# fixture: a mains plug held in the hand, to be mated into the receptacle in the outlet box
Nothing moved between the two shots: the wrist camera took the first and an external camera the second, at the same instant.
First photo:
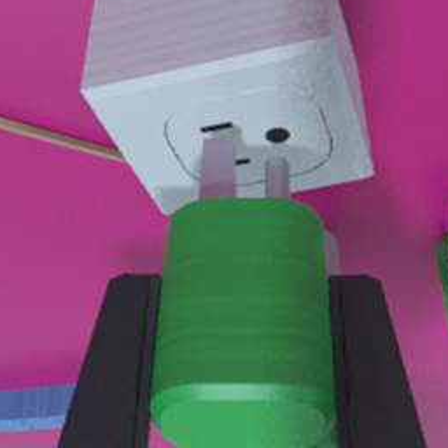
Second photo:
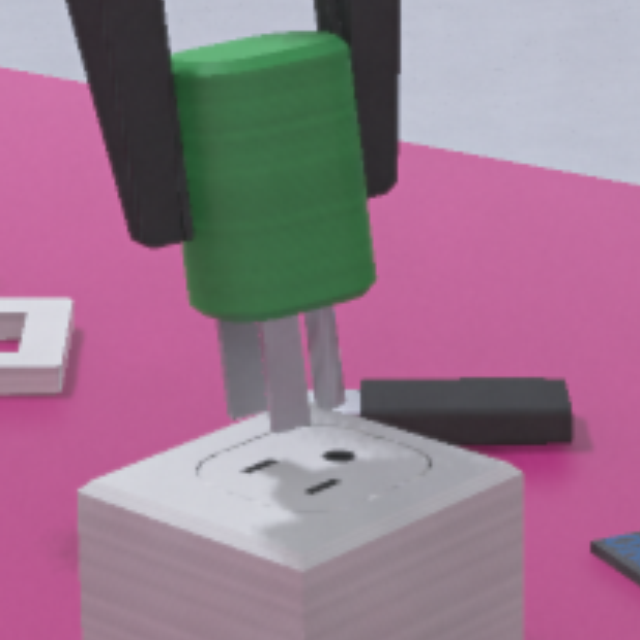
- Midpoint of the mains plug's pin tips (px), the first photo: (246, 163)
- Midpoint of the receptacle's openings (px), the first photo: (249, 141)
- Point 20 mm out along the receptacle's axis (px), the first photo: (252, 223)
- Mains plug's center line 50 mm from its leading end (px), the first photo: (243, 387)
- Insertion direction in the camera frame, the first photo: [-0.04, -0.70, 0.72]
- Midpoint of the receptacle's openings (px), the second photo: (313, 466)
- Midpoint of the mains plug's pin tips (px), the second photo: (298, 414)
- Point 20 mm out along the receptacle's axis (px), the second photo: (311, 342)
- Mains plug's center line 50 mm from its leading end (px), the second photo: (257, 93)
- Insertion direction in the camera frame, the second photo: [0.03, 0.98, 0.22]
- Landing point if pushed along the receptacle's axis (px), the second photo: (299, 462)
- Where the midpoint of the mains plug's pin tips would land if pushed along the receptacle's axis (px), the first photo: (246, 132)
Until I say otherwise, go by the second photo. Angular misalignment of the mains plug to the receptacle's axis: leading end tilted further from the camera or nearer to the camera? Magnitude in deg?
Nearer, 6°
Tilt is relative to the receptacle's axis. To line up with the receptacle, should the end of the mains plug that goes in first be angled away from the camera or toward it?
away
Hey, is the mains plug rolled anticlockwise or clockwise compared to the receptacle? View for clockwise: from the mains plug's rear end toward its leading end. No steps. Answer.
Clockwise
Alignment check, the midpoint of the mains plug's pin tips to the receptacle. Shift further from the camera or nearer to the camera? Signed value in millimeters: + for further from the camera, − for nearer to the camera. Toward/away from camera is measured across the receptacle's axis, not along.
-2.0
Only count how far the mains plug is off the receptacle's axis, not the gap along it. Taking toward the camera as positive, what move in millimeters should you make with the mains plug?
2.0 mm
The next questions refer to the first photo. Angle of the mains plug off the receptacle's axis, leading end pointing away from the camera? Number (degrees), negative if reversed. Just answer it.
8
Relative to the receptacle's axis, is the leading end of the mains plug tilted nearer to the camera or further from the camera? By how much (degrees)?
Further, 8°
